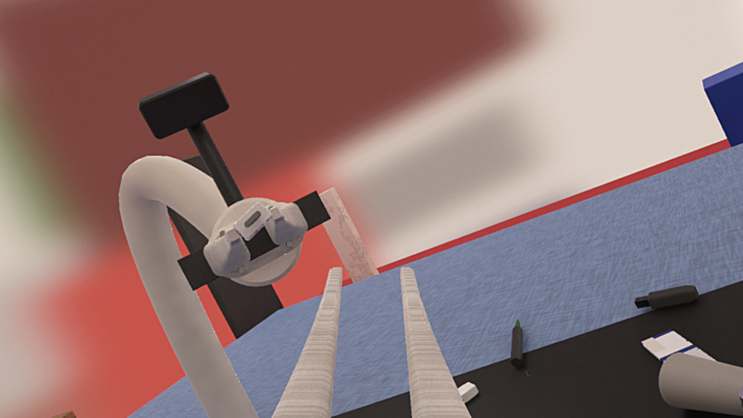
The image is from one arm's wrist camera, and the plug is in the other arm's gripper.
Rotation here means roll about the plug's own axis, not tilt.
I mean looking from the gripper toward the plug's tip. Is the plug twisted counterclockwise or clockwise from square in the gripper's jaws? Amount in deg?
clockwise, 18 deg

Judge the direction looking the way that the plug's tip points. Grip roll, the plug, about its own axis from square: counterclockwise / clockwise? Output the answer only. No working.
clockwise

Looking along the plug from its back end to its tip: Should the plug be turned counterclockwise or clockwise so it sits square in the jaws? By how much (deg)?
counterclockwise, 18 deg
